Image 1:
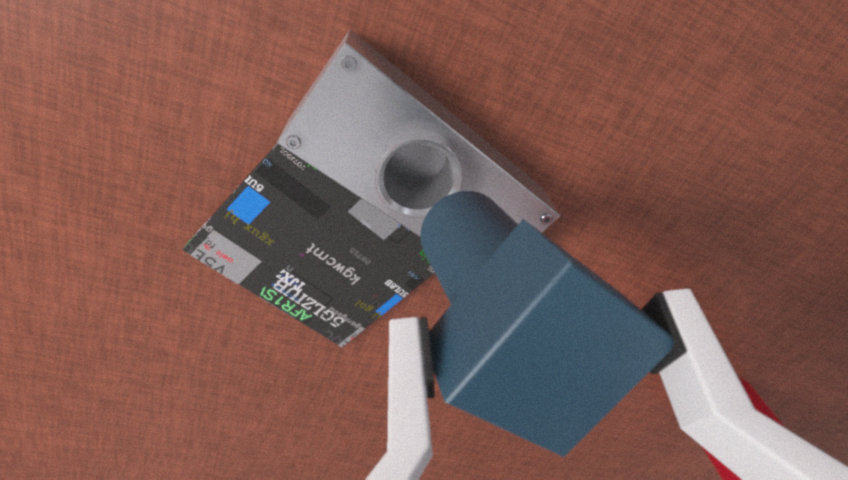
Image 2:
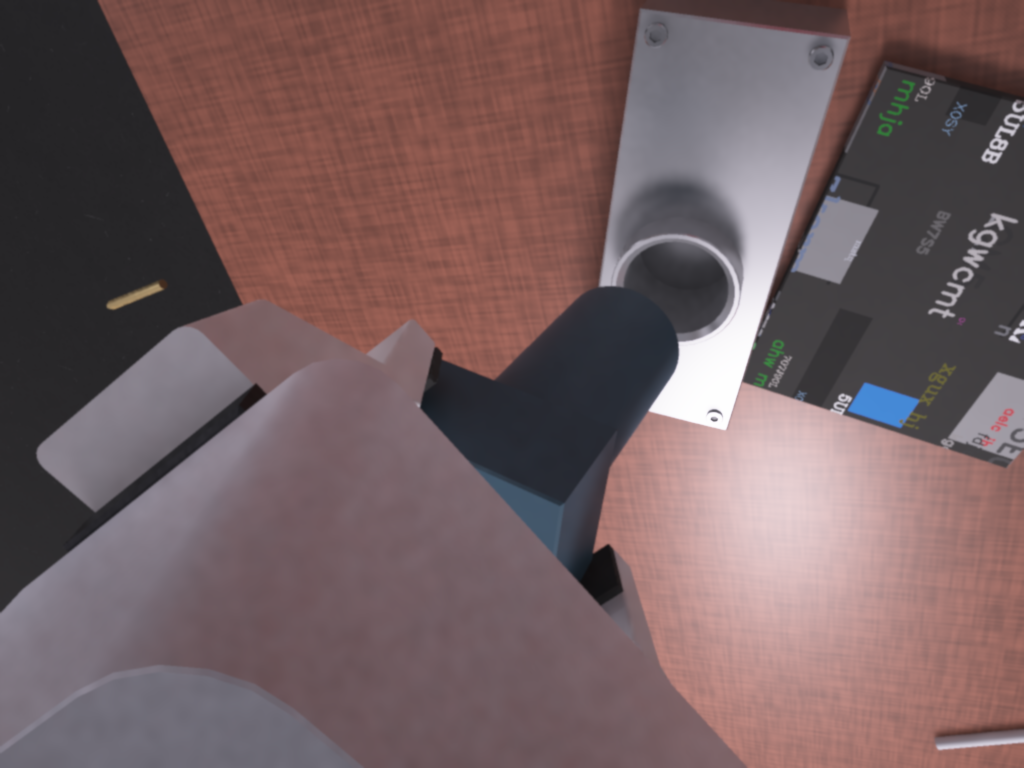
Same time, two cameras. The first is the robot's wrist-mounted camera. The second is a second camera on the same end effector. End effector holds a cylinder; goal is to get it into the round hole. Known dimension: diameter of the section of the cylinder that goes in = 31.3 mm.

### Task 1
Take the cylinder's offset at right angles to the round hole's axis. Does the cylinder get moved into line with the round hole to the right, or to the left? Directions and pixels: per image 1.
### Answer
left
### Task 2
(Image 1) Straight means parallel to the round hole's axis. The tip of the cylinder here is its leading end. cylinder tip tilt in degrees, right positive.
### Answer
-10
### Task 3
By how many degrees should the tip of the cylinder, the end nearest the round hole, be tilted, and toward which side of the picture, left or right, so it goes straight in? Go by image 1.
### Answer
10° to the right
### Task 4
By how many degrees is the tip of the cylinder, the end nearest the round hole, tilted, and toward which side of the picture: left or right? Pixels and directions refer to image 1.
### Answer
10° to the left
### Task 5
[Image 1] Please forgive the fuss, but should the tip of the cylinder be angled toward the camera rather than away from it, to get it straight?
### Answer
Yes
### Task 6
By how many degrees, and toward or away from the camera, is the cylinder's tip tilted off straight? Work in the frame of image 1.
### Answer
6 degrees, away from the camera.
